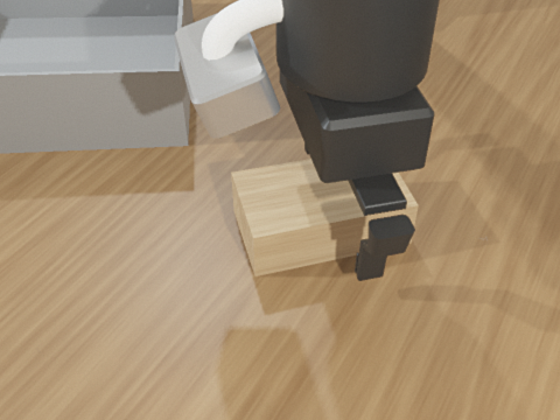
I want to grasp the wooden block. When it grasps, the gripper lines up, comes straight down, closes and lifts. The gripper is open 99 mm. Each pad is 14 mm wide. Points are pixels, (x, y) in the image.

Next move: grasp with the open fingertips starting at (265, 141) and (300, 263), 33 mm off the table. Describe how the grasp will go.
The fingers miss it, and close on air.
